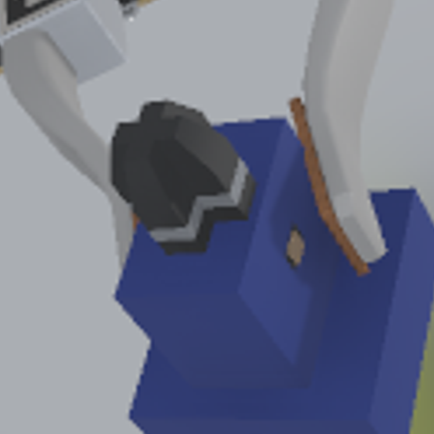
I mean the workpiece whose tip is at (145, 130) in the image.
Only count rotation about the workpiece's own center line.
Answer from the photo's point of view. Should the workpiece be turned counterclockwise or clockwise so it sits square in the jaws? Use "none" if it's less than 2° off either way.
counterclockwise
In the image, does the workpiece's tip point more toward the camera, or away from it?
toward
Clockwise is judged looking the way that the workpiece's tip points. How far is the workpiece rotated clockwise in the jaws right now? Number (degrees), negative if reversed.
-24
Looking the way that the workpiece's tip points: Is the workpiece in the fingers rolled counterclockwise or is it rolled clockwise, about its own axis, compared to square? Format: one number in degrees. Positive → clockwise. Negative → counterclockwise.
-24
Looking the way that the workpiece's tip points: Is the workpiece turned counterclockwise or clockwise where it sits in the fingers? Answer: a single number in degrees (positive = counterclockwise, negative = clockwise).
24
